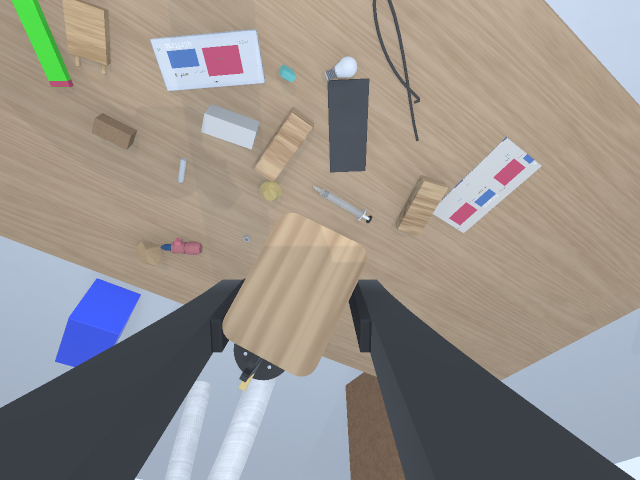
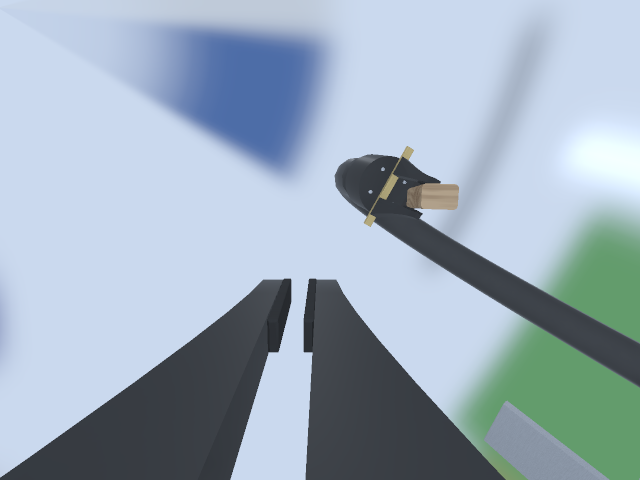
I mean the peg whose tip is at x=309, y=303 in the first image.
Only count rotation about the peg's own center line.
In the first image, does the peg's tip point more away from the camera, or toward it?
away

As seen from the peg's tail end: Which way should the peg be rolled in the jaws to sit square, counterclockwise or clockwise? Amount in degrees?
counterclockwise, 27°

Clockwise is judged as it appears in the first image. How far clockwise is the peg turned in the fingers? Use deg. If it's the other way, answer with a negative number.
+27

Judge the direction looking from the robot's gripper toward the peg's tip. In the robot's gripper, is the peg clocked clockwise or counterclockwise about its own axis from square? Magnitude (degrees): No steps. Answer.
clockwise, 27°

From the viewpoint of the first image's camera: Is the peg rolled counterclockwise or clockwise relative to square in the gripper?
clockwise
